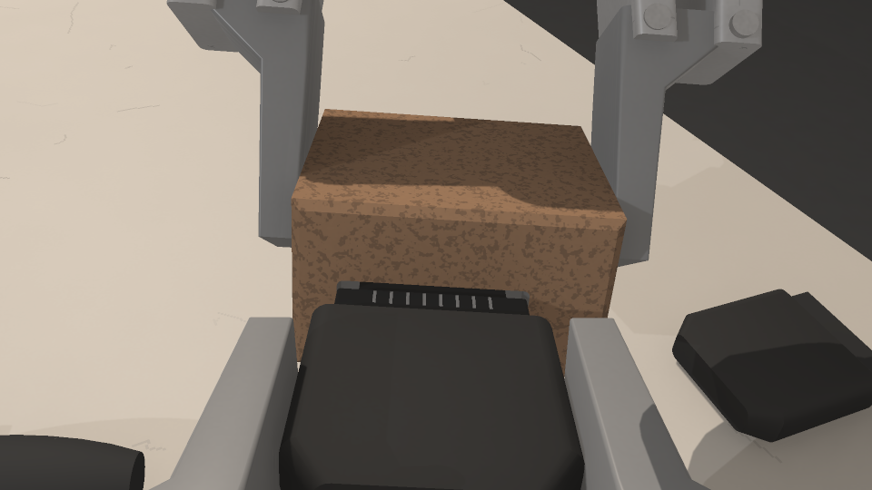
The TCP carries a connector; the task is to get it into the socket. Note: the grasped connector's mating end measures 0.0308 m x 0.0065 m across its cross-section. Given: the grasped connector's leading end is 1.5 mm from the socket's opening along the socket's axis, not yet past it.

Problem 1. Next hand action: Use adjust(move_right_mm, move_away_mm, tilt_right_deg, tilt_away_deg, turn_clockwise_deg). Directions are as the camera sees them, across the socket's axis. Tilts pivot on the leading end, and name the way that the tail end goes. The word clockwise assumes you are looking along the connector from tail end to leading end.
adjust(0.2, 0.0, 0, 0, 0)
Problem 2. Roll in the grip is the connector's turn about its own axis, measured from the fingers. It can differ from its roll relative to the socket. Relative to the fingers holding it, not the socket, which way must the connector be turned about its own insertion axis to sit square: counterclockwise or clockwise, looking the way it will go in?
Counterclockwise
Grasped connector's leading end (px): [431, 309]
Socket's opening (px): [432, 305]
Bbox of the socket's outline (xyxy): [336, 280, 530, 329]
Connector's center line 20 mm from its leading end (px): [431, 385]
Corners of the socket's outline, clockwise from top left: [336, 280], [530, 291], [524, 329], [336, 318]
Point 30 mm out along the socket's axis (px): [432, 425]
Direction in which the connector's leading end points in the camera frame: [-0.01, -0.45, 0.89]
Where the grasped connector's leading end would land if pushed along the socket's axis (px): [431, 305]
